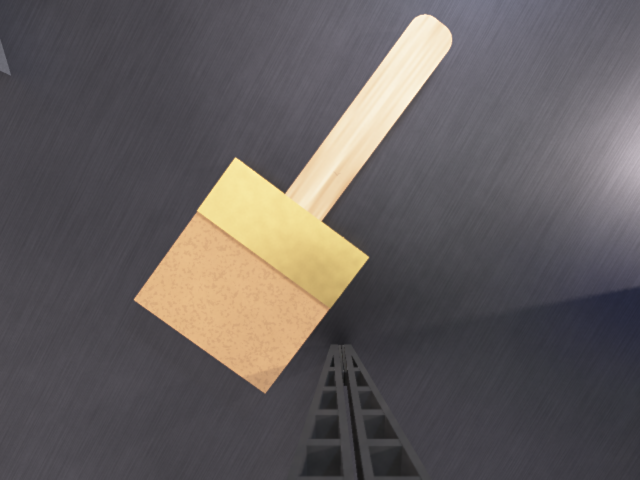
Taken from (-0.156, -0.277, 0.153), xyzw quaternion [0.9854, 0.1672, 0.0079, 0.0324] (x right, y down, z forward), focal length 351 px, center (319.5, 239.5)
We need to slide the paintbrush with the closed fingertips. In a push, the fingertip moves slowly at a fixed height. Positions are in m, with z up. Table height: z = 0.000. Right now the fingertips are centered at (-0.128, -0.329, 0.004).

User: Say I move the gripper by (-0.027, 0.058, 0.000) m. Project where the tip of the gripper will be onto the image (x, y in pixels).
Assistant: (326, 203)

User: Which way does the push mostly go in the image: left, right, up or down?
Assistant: up

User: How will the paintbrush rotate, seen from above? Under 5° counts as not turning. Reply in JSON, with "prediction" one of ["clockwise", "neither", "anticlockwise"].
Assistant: {"prediction": "anticlockwise"}
